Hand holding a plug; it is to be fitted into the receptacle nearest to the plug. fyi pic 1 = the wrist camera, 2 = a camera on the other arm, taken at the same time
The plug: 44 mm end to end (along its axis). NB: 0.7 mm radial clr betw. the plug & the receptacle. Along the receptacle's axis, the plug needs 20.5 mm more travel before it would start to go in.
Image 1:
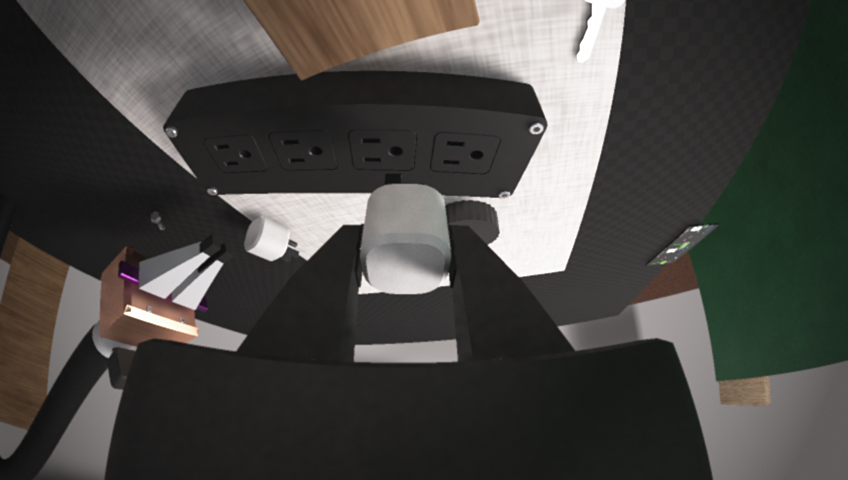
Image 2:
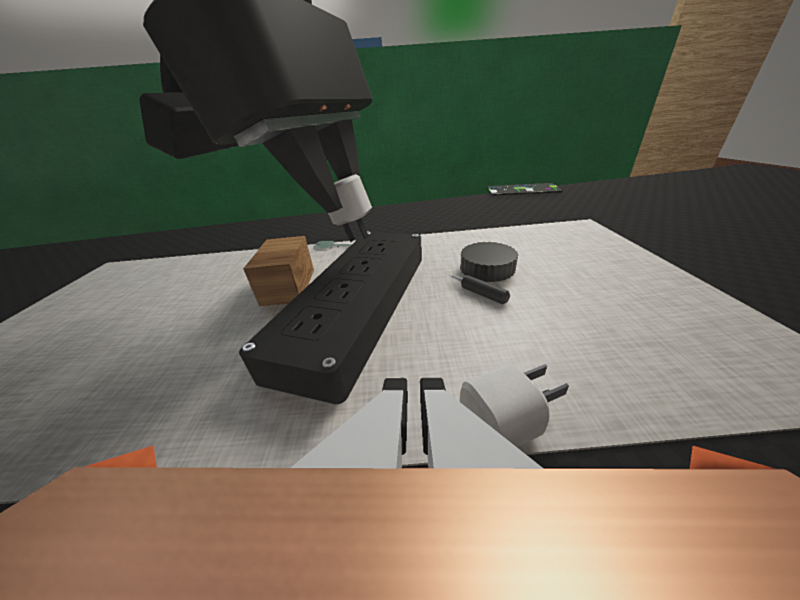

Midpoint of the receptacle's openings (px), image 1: x=382, y=151
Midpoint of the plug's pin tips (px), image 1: x=406, y=187
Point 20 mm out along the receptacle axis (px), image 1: x=379, y=186
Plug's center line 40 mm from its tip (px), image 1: x=405, y=262
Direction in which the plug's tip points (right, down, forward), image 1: [-0.04, -0.73, 0.69]
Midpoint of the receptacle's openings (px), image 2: x=361, y=265
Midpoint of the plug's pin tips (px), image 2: x=362, y=236
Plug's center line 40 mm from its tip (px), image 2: x=340, y=187
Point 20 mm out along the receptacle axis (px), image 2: x=357, y=242
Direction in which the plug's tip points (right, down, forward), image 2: [0.34, 0.82, 0.45]
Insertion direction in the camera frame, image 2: [0.07, 0.83, 0.56]
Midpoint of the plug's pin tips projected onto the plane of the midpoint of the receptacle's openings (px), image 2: x=365, y=259
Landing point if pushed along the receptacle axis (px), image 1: x=406, y=150
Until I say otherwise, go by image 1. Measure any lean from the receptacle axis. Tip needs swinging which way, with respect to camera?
Toward the camera.
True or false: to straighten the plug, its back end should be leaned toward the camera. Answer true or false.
false
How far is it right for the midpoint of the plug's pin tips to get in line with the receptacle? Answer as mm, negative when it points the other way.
-10.8
